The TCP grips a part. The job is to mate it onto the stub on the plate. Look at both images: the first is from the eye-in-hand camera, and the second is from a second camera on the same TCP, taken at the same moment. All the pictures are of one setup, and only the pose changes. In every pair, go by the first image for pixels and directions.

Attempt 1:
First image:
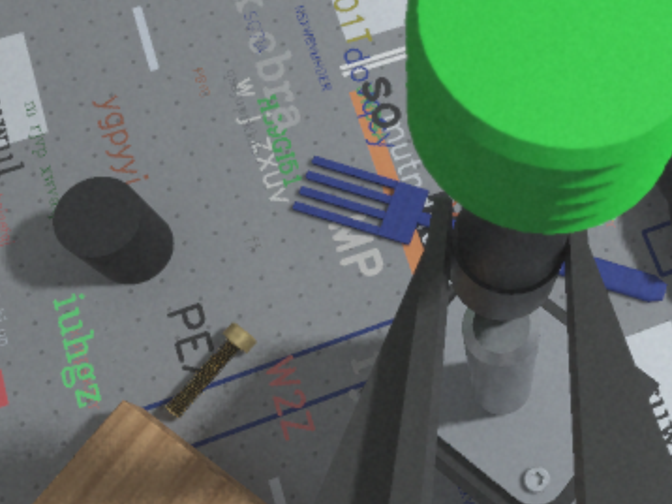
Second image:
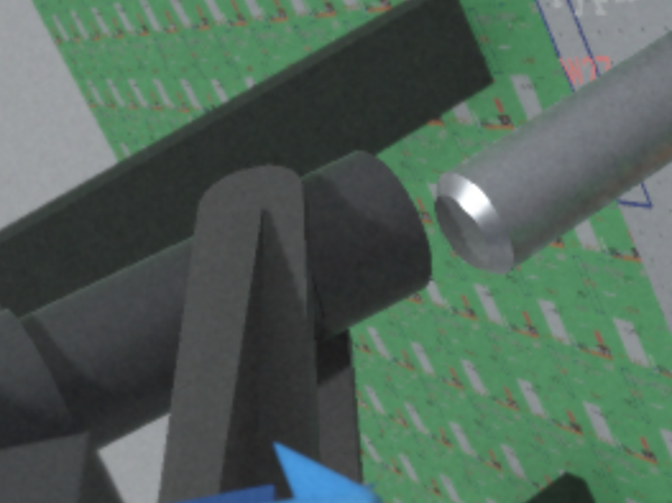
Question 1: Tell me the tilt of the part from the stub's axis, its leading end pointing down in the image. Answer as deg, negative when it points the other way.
3

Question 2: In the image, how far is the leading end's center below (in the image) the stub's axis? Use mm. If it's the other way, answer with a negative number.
-7.9

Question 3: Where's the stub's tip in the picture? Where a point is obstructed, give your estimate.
(501, 324)

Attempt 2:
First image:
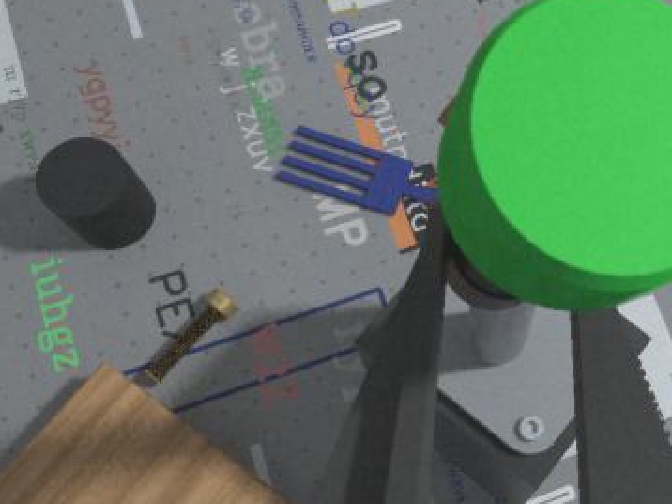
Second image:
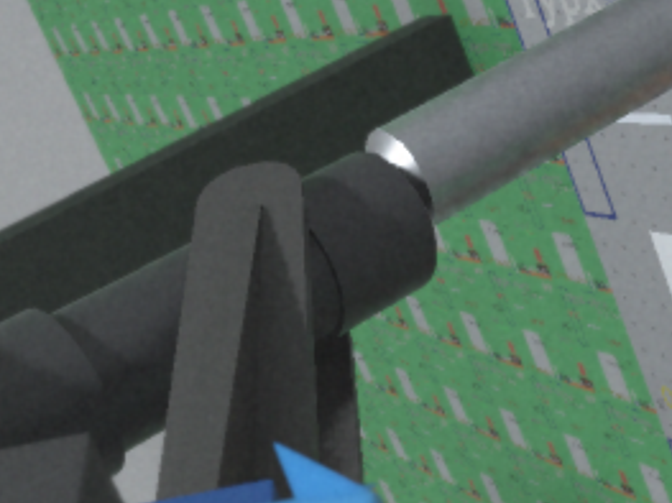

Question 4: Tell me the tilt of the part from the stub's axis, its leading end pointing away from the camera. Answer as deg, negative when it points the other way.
7

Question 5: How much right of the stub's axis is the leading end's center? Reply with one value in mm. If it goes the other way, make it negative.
-2.7

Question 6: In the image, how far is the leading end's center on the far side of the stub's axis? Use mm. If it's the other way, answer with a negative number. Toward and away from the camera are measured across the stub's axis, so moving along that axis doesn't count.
-1.7

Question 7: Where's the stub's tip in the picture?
(511, 253)
